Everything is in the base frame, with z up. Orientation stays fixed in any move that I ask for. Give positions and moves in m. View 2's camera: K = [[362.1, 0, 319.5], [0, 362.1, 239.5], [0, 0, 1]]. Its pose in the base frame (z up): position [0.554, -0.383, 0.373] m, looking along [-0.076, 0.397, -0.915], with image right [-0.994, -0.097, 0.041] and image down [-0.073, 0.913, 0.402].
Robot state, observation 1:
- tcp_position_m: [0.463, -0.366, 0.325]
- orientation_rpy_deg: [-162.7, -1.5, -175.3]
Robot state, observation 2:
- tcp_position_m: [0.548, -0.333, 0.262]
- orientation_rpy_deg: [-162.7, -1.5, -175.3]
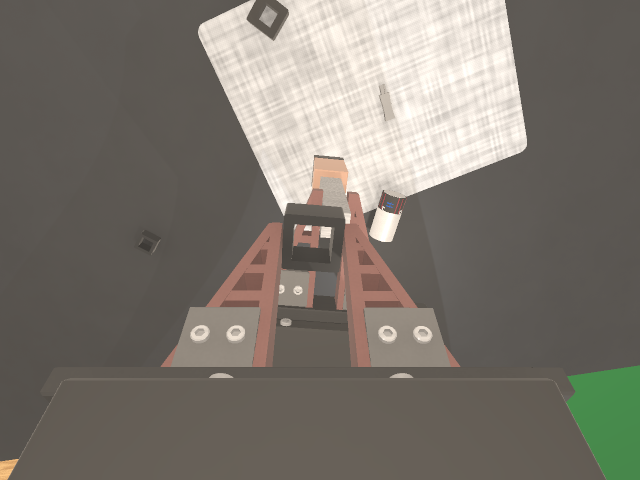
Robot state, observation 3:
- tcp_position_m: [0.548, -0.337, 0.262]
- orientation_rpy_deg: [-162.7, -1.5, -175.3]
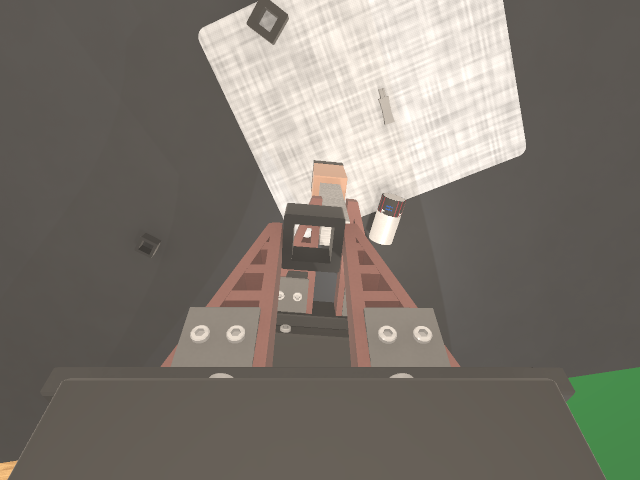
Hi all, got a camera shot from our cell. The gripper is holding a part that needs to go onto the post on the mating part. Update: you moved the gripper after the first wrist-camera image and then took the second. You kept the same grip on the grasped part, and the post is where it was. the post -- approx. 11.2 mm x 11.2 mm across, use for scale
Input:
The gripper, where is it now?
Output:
[0.548, -0.337, 0.262]
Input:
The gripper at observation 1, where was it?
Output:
[0.463, -0.366, 0.325]
